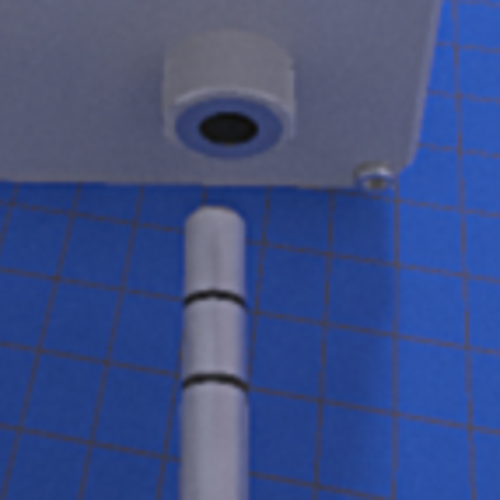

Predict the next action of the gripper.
Move the gripped workpiece 0.15 cm right. Then slide it straight in.
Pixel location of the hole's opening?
(228, 128)
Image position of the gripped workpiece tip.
(215, 216)
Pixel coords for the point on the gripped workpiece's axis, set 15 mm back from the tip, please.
(214, 368)
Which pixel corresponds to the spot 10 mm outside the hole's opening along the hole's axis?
(229, 213)
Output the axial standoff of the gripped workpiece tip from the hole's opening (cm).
1.03
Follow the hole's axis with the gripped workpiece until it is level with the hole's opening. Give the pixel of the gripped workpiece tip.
(215, 128)
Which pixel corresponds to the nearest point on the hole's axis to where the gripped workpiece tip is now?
(229, 216)
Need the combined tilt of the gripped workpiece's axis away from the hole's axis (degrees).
0.7
